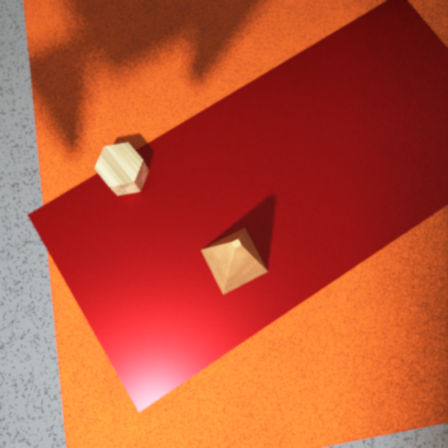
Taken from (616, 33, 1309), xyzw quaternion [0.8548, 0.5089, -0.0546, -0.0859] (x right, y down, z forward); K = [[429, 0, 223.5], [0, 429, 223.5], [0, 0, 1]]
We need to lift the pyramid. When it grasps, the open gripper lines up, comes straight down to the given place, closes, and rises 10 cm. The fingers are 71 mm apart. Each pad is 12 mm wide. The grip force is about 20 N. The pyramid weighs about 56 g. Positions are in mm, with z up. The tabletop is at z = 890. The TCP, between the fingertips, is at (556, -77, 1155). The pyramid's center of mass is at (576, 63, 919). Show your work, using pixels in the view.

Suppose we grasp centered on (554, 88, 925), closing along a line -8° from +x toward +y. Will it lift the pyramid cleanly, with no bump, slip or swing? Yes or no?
Open fingertips: (233, 187) and (261, 258)
Their height above the table: 35 mm
Way in: a finger hits the pyramid at (257, 260).
Answer: No
